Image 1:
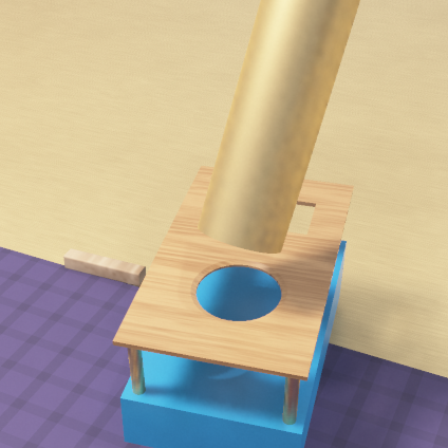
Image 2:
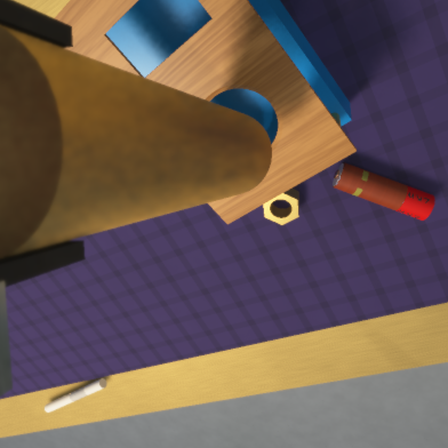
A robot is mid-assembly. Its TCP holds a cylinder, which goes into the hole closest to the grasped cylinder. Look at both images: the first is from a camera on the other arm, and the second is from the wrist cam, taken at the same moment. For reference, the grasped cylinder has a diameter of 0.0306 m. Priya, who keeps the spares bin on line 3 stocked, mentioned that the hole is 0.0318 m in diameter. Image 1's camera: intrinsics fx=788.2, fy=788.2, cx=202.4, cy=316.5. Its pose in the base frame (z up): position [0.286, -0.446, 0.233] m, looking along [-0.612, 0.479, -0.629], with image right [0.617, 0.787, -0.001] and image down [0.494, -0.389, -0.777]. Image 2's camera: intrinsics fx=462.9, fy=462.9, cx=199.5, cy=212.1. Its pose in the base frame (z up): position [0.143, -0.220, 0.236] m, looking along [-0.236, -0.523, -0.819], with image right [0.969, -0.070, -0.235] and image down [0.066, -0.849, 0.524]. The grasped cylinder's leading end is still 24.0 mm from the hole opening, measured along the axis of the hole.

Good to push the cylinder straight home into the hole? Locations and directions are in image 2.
Not yet. Tilt the cylinder's rear end 16 degrees right and 26 degrees away from the camera, pivoting on its tip. Then guide it straight in.

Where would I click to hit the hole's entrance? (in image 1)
(238, 290)

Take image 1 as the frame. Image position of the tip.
(239, 238)

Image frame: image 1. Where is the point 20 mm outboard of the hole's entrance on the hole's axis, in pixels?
(239, 247)

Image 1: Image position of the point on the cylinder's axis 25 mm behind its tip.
(260, 168)

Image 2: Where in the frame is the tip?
(231, 154)

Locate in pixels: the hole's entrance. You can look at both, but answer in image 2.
(239, 126)

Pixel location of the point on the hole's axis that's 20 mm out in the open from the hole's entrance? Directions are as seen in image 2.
(232, 149)

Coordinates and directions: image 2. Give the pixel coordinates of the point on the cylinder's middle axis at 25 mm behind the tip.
(209, 153)

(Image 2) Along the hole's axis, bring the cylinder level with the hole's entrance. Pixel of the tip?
(239, 126)

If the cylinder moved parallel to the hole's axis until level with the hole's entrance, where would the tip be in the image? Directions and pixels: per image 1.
(238, 289)
